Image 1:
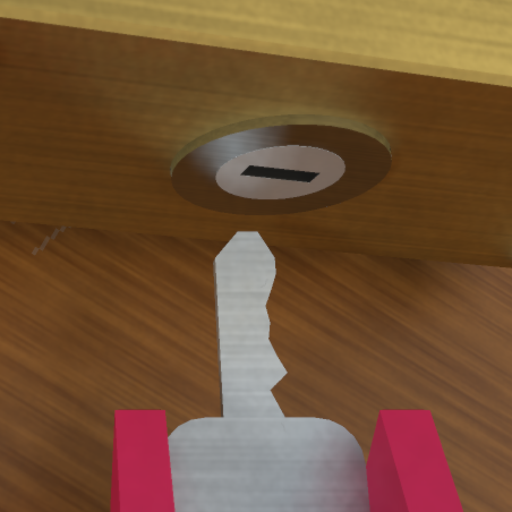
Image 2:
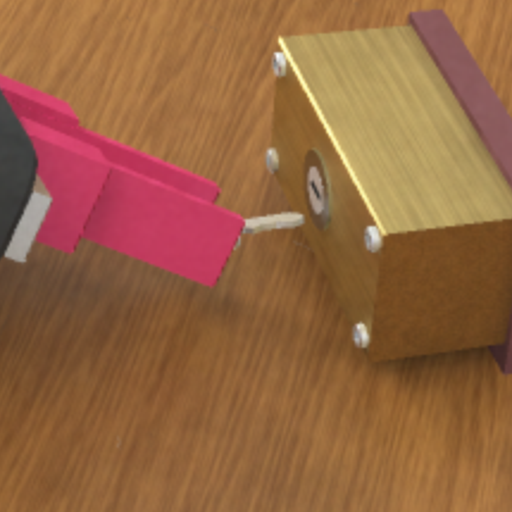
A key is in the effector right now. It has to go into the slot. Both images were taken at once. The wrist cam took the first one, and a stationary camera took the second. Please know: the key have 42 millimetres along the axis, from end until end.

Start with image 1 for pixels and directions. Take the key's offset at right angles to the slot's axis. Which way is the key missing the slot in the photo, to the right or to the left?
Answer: It's missing it to the left.

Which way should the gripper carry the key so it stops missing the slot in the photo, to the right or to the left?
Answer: It should carry it to the right.

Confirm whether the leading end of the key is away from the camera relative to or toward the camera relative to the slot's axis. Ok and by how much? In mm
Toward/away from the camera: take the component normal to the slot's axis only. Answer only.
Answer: away, 8.5 mm

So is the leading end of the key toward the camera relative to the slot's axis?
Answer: no

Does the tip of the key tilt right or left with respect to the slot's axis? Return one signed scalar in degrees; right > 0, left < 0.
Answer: 1

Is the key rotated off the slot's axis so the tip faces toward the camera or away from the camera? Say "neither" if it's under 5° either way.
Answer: neither

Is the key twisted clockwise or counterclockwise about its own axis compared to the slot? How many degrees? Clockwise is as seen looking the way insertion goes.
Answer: counterclockwise, 15°

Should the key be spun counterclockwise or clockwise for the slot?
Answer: Clockwise

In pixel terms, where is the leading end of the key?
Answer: (246, 234)

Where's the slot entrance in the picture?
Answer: (279, 173)

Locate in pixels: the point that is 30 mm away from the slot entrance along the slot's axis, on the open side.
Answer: (308, 461)

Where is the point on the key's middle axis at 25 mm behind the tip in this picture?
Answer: (260, 463)

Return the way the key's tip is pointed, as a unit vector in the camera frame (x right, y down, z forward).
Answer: [0.00, -0.93, 0.36]

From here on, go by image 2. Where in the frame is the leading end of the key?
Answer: (302, 218)

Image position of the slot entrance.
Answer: (315, 190)

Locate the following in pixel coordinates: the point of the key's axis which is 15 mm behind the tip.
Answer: (252, 226)

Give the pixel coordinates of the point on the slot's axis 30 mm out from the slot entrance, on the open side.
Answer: (214, 201)

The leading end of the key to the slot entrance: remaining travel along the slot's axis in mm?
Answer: 3.2 mm

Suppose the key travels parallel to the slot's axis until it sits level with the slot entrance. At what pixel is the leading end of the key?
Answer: (313, 217)

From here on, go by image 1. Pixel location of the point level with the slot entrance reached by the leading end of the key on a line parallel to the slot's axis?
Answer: (244, 207)

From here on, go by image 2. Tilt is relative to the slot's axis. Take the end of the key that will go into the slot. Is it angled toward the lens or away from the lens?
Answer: Toward the lens

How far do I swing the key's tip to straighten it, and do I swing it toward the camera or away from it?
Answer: 2°, away from the camera
